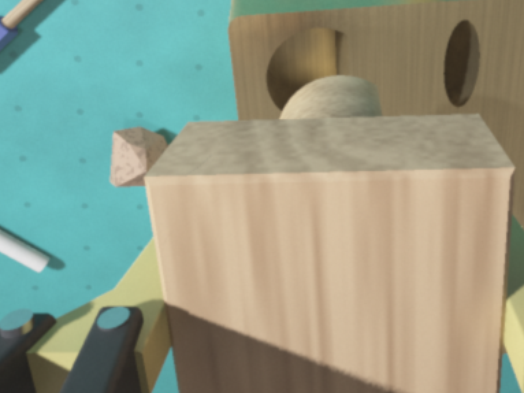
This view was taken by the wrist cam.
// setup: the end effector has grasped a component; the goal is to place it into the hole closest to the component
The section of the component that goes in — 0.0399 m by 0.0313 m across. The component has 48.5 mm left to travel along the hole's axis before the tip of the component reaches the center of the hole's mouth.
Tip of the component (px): (341, 136)
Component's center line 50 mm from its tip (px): (338, 226)
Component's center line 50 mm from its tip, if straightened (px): (377, 244)
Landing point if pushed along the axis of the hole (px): (321, 77)
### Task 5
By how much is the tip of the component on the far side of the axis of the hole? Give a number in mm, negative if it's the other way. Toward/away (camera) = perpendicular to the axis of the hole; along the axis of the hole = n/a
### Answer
0
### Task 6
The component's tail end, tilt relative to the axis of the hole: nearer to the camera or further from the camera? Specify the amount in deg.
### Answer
Nearer, 9°
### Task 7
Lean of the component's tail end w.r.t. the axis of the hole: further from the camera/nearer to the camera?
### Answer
Nearer
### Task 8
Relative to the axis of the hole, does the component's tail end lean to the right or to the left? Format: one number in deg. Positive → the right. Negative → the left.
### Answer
-8
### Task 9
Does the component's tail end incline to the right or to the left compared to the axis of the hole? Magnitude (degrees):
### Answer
Left, 8°
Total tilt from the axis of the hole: 12°
